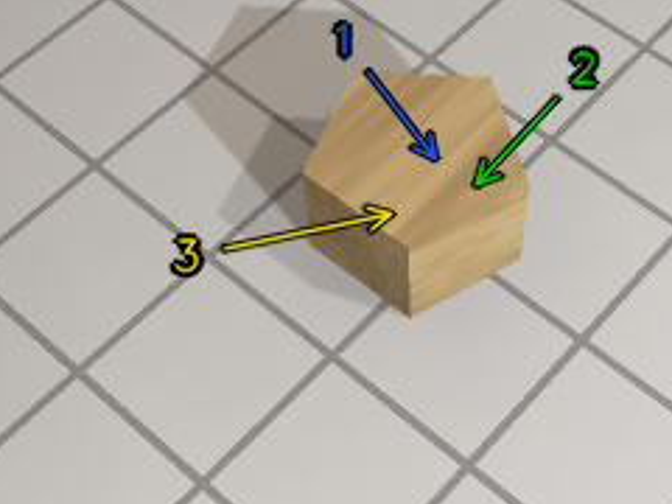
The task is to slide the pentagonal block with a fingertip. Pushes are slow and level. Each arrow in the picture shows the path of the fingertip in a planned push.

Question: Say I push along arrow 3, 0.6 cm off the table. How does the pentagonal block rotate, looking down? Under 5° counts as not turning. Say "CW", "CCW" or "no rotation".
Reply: no rotation
